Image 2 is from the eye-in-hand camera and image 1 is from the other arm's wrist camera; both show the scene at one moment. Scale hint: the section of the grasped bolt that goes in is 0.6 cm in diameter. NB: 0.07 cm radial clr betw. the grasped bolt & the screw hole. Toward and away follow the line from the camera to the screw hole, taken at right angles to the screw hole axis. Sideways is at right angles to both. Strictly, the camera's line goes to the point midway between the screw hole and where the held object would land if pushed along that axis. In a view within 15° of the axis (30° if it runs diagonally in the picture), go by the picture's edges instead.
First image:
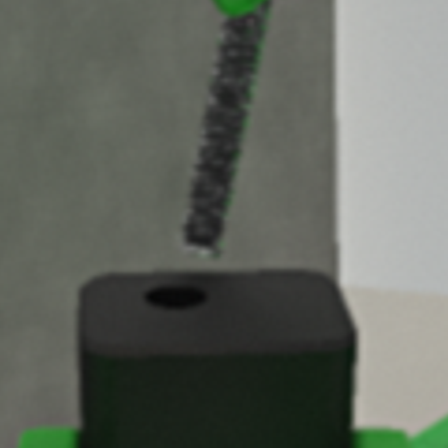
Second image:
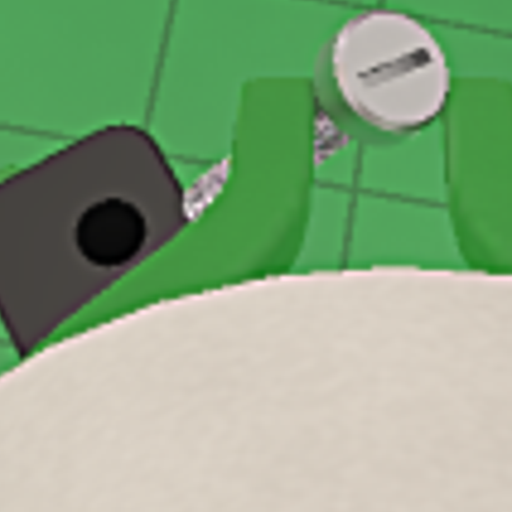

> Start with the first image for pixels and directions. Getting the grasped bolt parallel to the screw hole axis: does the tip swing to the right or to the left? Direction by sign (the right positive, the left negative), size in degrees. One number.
12
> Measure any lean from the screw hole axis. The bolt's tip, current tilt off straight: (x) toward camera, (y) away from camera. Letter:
x
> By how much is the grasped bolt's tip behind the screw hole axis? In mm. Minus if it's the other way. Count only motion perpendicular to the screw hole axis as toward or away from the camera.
10.1
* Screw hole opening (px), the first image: (175, 296)
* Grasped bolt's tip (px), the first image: (198, 254)
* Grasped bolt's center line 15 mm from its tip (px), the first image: (222, 133)
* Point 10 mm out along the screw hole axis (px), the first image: (175, 214)
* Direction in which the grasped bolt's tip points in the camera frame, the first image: [-0.20, 0.98, 0.01]
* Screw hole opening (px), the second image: (110, 232)
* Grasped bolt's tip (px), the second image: (208, 207)
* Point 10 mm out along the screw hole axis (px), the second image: (98, 202)
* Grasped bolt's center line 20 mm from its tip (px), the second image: (290, 146)
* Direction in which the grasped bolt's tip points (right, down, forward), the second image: [-0.50, 0.40, 0.77]
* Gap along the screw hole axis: 1.4 mm
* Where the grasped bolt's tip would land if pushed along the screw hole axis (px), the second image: (209, 211)
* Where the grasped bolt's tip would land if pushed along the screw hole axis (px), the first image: (198, 264)
